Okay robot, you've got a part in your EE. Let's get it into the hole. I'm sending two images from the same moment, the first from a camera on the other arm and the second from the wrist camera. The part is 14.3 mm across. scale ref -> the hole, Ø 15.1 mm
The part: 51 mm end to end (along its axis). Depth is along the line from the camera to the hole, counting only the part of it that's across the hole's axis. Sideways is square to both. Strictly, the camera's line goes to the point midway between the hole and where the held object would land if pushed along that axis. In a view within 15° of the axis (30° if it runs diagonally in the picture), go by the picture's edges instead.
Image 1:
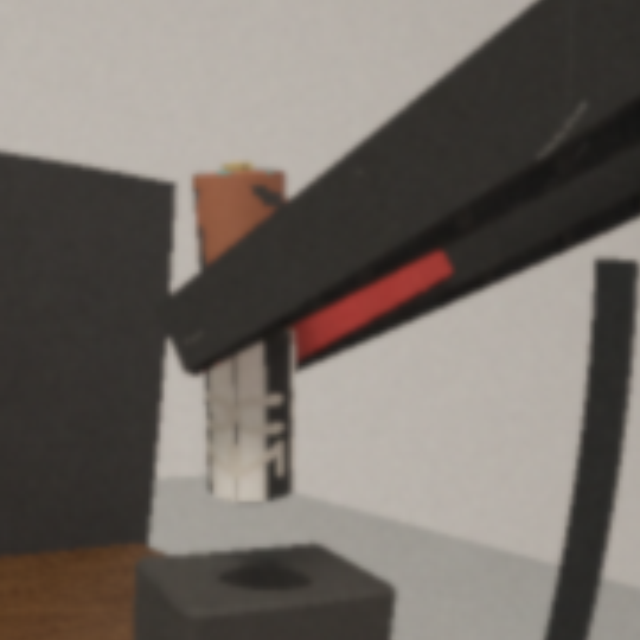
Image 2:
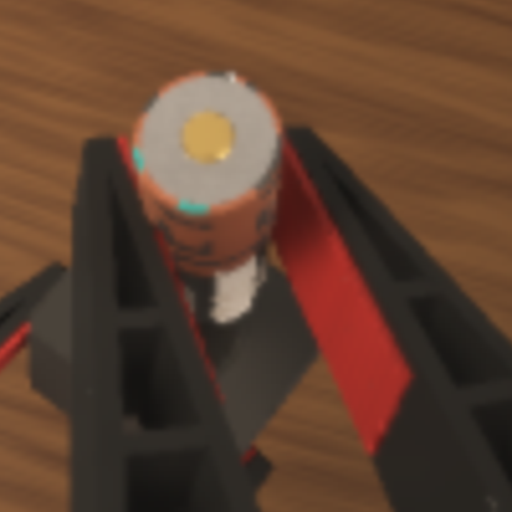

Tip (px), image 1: (251, 489)
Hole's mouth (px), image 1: (265, 572)
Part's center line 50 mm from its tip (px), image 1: (238, 171)
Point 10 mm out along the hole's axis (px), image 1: (268, 512)
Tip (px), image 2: (210, 270)
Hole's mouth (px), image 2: (185, 325)
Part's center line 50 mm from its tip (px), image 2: (208, 139)
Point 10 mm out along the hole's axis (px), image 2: (193, 307)
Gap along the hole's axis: 12.7 mm
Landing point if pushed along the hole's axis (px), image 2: (199, 295)
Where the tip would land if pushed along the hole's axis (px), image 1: (248, 565)
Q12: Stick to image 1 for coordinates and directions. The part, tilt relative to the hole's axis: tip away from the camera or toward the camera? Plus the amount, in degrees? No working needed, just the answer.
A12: Away, 7°
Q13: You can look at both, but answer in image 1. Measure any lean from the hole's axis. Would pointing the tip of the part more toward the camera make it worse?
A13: No
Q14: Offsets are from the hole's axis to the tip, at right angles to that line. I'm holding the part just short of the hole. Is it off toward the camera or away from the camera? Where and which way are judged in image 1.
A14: It's off away from the camera.
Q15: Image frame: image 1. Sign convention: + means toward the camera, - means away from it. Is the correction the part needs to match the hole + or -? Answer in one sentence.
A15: The correction is +.
